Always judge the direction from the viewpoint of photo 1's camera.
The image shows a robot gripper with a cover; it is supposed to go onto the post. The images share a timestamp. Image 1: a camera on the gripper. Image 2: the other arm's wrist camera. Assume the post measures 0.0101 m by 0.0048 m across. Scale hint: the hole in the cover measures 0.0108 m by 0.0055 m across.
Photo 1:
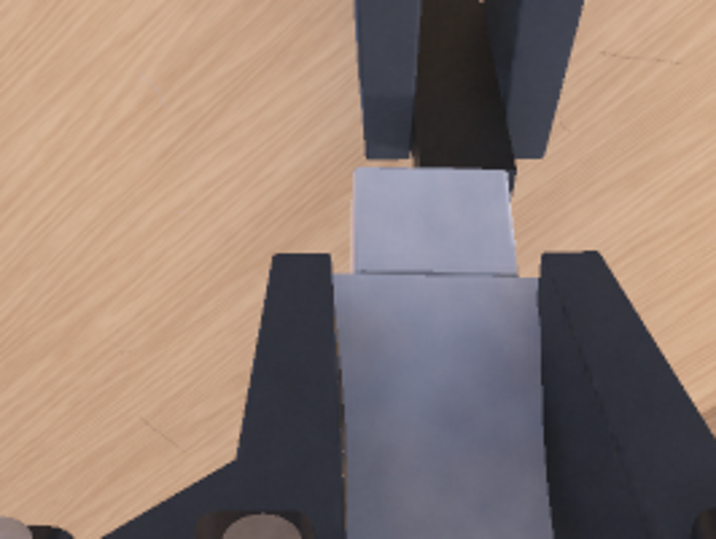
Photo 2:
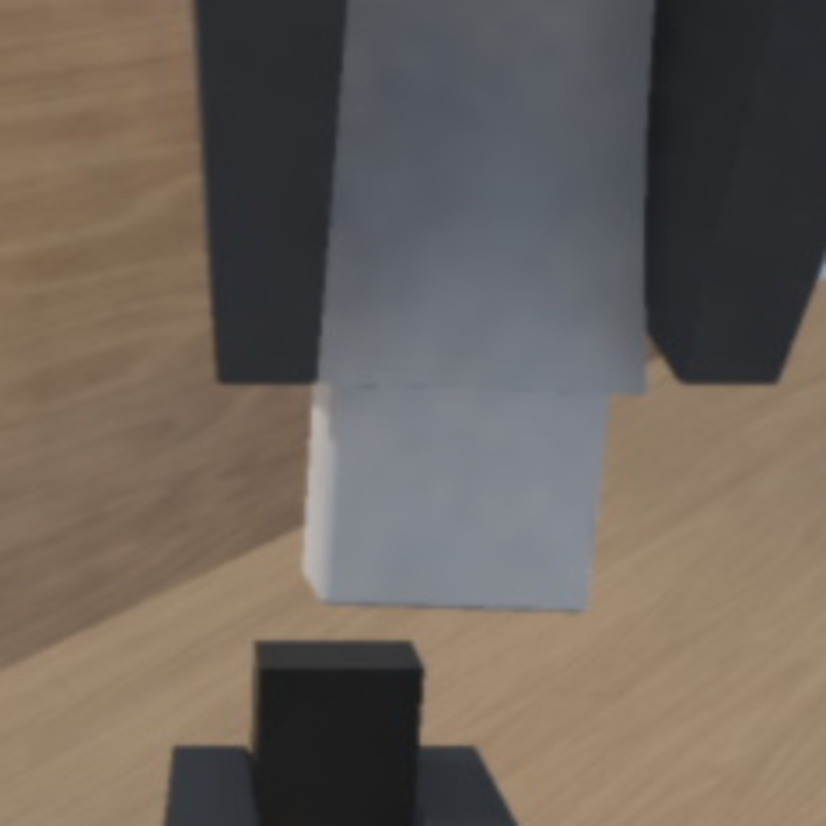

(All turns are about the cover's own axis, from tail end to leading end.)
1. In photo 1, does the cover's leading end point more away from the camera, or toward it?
Away
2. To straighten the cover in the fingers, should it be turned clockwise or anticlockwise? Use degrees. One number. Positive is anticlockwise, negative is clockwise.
0
